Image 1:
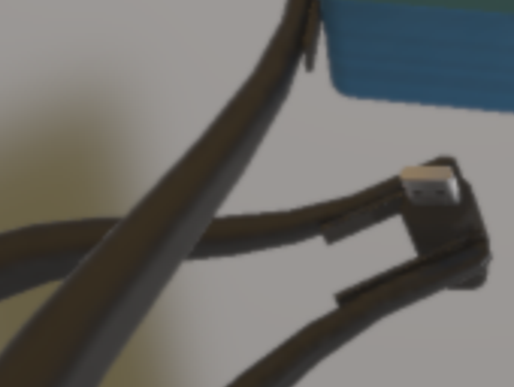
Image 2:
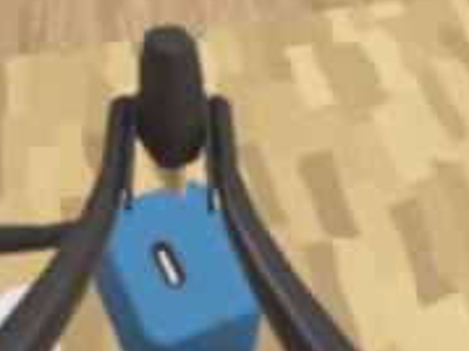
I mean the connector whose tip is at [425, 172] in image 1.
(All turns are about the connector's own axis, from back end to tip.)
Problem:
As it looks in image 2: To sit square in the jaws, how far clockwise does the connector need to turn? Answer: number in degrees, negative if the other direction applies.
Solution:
26
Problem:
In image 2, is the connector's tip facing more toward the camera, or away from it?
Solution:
away
